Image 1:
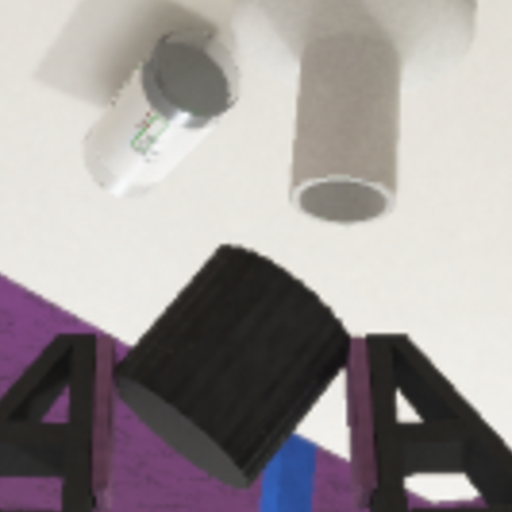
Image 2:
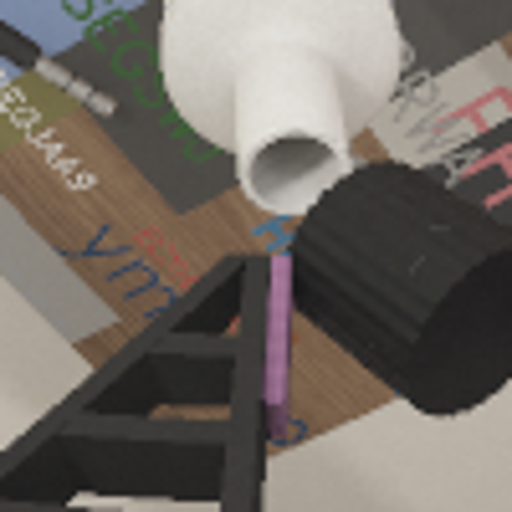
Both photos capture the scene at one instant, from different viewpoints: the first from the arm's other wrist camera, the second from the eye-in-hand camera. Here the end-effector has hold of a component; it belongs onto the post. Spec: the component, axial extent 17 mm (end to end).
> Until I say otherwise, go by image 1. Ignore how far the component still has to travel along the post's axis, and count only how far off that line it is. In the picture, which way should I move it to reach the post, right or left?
right

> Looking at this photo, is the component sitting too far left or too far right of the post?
It's sitting too far left.

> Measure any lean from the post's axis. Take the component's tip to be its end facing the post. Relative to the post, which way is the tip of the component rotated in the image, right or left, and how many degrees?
Right, 32 degrees
